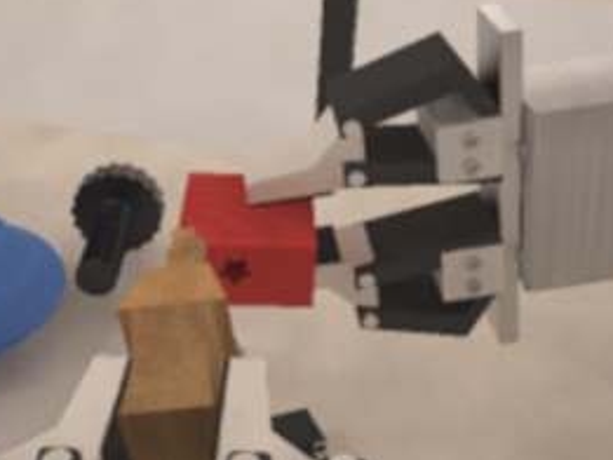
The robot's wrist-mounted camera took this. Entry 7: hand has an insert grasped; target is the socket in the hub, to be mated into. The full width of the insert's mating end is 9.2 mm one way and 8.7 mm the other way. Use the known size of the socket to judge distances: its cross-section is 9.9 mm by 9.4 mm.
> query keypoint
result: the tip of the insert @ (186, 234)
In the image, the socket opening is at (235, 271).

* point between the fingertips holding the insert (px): (182, 395)
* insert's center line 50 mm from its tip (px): (177, 413)
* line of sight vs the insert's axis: 41.6°
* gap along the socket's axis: 7 mm
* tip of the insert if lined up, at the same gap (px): (234, 289)
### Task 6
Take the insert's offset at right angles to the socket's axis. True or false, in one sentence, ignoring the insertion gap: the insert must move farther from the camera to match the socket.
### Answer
True, it must move farther from the camera.
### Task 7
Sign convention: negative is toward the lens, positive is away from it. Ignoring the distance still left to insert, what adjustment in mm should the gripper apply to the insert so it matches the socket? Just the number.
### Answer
14
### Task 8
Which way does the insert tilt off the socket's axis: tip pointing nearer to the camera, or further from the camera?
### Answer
nearer
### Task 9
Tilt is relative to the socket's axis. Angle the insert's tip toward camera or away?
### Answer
away
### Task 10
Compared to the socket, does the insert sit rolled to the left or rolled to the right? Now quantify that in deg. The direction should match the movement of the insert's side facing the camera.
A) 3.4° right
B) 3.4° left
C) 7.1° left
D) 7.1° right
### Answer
C
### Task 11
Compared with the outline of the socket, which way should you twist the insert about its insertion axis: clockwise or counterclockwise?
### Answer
Twist it clockwise.
